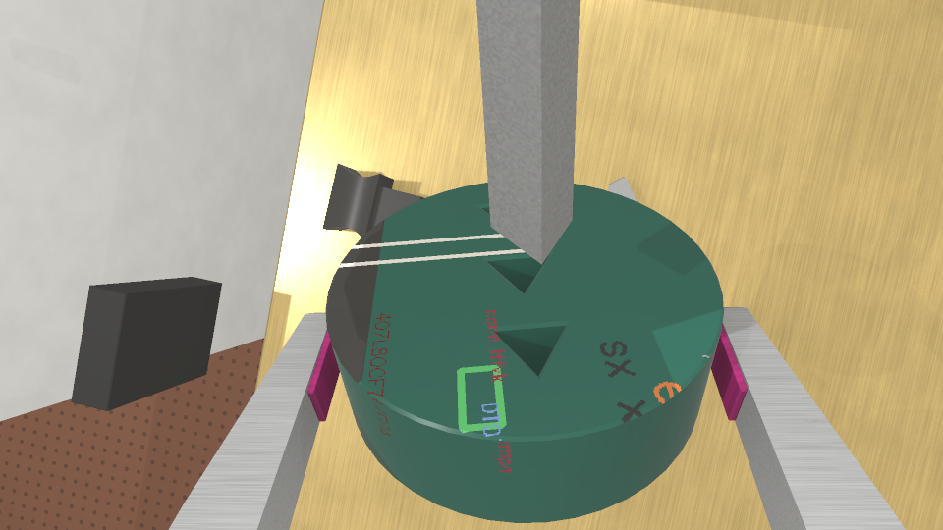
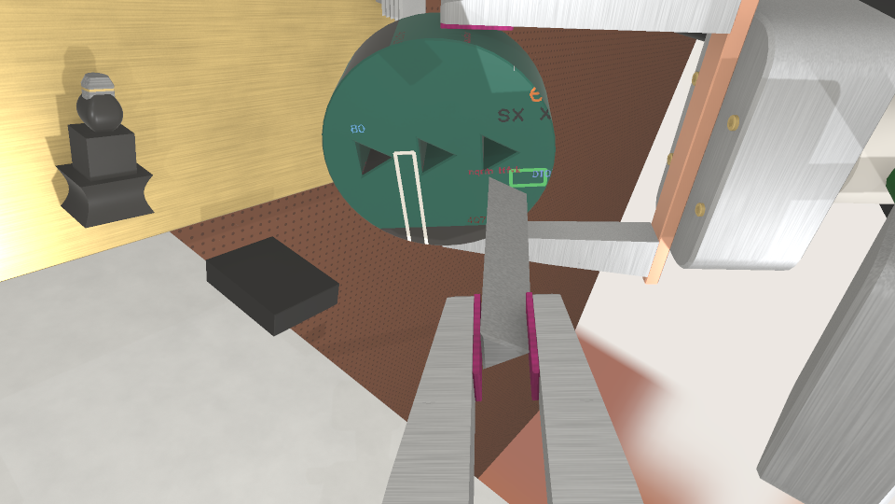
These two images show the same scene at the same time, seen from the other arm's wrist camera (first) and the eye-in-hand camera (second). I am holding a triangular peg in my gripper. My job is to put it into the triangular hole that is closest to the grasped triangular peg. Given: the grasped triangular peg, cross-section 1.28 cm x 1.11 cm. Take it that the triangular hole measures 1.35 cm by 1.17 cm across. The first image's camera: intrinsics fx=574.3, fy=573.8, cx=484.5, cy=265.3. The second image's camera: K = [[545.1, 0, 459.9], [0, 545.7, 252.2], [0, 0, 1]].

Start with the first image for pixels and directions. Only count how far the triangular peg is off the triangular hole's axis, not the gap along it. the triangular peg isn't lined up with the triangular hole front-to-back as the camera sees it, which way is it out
forward, toward the camera

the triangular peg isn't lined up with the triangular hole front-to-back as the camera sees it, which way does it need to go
back, away from the camera

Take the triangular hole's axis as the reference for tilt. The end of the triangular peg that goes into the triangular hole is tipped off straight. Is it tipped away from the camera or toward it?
toward

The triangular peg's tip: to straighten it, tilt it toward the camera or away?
Away, by 2°.

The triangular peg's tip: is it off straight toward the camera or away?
Toward, by 2°.
